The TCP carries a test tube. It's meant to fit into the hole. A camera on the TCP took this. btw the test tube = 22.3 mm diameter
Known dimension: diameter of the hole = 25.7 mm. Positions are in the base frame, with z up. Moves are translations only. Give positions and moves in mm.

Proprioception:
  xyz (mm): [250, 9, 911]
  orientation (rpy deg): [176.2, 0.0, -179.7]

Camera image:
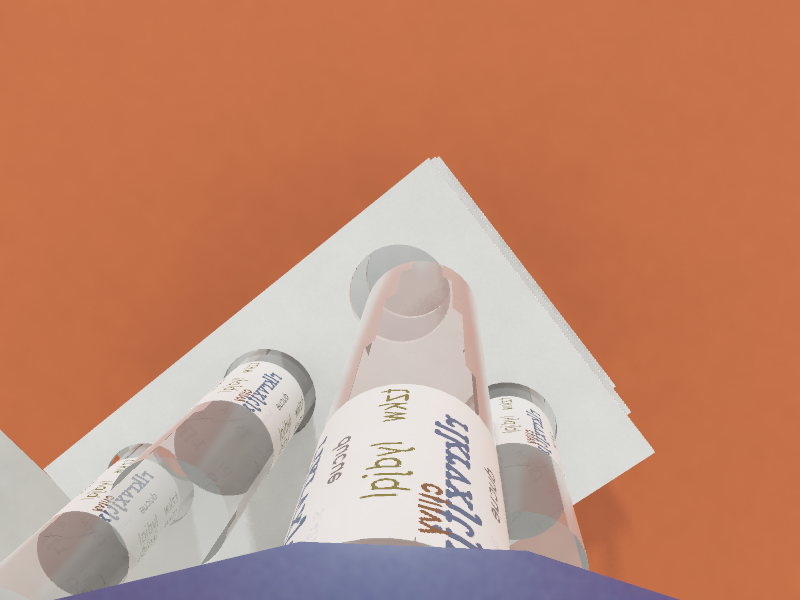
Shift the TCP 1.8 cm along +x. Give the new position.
[268, 9, 911]

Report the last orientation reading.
[176.2, 0.0, -179.7]
